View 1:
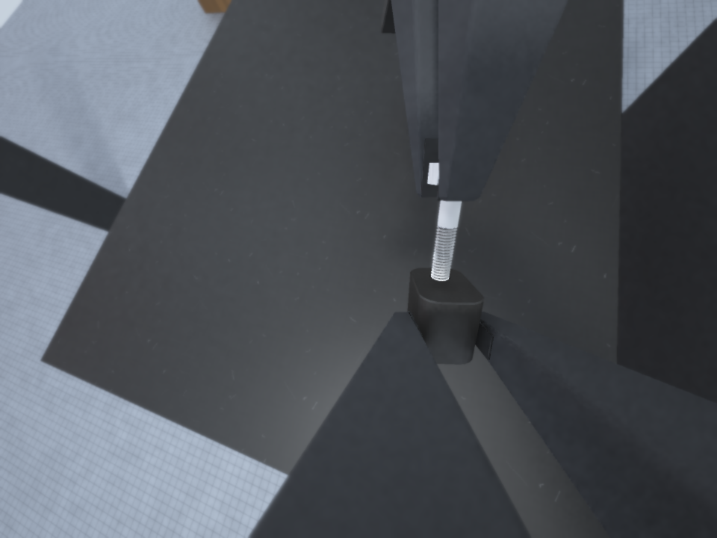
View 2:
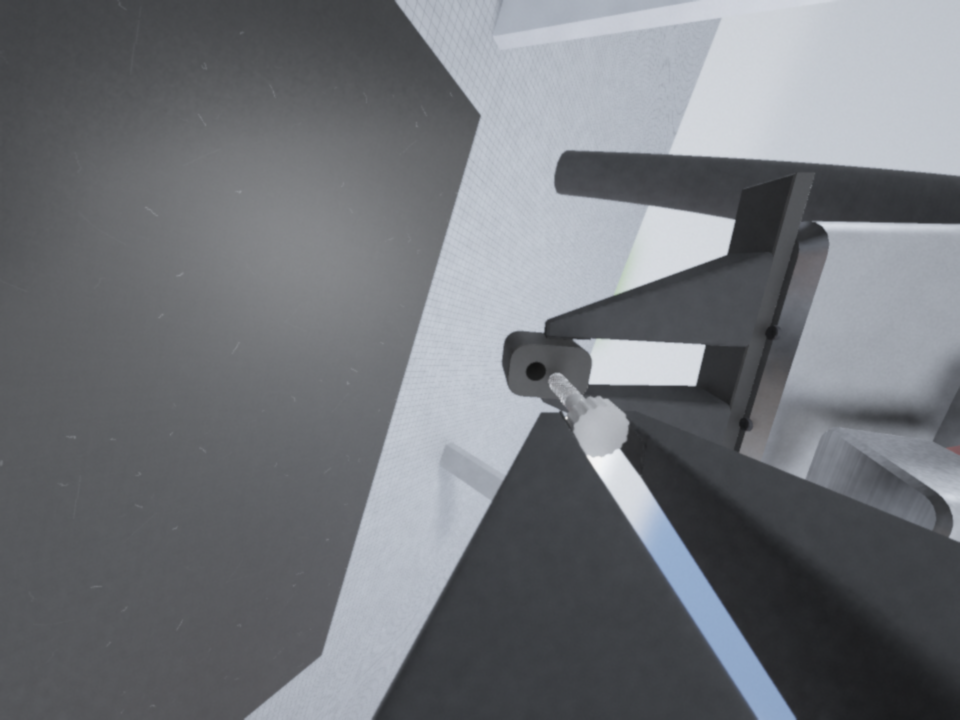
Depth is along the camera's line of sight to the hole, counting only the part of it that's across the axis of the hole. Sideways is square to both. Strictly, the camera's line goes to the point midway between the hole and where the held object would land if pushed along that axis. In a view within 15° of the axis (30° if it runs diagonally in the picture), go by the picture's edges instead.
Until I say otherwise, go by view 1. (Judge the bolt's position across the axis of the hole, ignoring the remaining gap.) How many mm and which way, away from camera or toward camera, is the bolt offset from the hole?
7.2 mm toward the camera.
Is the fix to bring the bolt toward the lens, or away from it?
Away from the lens, 7.2 mm.
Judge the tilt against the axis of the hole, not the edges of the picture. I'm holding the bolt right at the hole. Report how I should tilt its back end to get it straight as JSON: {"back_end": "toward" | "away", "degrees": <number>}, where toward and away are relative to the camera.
{"back_end": "away", "degrees": 3}
